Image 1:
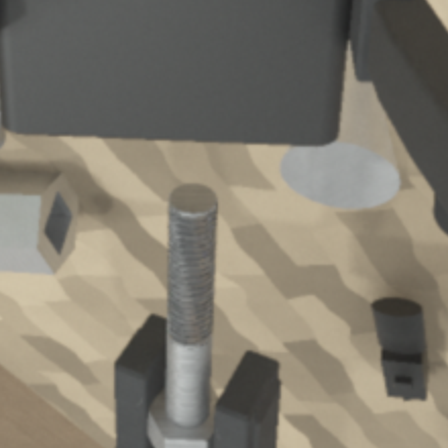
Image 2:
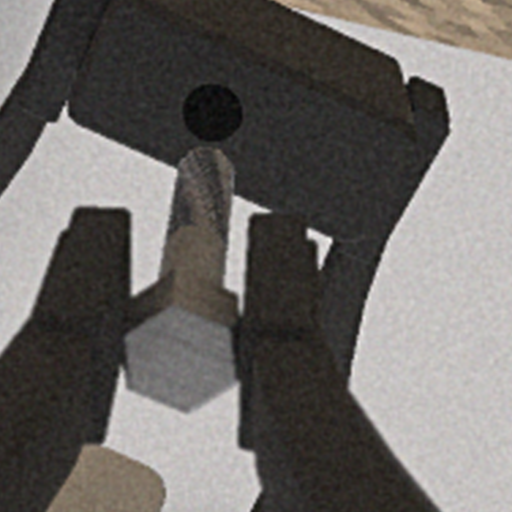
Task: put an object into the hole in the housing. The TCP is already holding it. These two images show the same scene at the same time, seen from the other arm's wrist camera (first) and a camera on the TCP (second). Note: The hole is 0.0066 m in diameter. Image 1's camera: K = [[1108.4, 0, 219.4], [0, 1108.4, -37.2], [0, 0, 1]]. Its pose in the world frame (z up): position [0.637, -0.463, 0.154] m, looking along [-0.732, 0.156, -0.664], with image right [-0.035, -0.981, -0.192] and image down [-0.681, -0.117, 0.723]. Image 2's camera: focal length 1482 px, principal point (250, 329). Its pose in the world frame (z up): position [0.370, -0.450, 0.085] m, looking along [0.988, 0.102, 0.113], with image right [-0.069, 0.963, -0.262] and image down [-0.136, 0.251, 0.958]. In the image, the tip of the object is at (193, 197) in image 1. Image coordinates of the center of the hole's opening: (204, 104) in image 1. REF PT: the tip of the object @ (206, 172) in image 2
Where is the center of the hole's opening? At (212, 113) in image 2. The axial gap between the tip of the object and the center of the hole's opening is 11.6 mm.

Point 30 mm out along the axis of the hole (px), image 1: (198, 299)
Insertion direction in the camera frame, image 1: [0.03, -0.88, -0.47]
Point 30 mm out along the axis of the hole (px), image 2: (197, 217)
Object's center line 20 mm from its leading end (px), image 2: (195, 249)
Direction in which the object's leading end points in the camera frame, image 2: [0.02, -0.45, 0.89]
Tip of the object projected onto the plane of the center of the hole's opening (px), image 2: (211, 135)
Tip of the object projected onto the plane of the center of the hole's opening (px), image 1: (195, 116)
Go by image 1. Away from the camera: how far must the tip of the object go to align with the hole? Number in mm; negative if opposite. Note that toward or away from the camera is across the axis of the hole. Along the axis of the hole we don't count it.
2.3
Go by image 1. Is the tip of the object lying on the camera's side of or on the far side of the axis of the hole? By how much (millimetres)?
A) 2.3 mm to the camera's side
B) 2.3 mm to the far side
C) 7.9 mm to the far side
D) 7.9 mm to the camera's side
A
